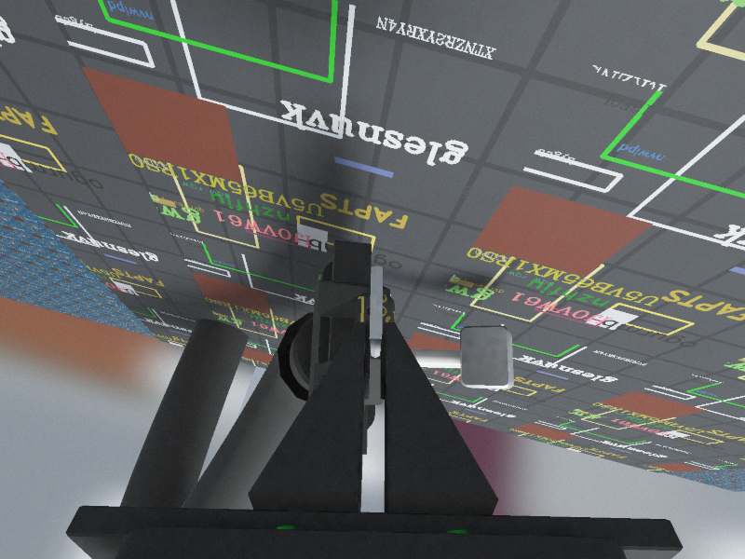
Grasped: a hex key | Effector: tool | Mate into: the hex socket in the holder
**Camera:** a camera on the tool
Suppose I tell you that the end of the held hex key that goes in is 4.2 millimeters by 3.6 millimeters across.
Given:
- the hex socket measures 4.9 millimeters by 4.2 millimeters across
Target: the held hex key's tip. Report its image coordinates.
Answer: (375, 353)

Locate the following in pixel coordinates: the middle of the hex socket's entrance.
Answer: (372, 310)

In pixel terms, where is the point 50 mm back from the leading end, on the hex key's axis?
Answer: (375, 335)

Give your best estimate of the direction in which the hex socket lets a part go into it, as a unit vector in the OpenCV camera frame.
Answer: [0.00, 0.27, 0.96]

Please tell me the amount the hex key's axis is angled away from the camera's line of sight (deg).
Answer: 6.1 degrees

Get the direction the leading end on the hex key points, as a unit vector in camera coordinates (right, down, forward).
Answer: [0.00, 0.27, 0.96]

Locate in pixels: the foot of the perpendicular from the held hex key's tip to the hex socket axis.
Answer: (371, 309)

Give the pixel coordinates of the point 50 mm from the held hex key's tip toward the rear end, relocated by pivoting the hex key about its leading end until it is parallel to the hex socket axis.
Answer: (375, 335)

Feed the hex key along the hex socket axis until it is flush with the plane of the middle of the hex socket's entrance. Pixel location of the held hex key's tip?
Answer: (375, 353)

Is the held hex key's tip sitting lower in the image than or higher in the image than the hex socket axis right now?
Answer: lower

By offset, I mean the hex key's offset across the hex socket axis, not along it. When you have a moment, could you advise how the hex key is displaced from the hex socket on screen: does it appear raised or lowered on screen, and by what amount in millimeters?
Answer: Lowered, 18.6 mm

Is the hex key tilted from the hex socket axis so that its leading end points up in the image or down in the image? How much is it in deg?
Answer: 0.0 degrees

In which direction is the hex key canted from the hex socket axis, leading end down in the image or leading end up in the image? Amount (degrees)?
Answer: 0.0 degrees

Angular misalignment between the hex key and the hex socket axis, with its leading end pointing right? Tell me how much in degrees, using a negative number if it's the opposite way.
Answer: 0.0

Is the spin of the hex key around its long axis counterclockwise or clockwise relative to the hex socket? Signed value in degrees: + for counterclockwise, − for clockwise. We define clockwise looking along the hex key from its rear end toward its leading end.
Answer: 0.0
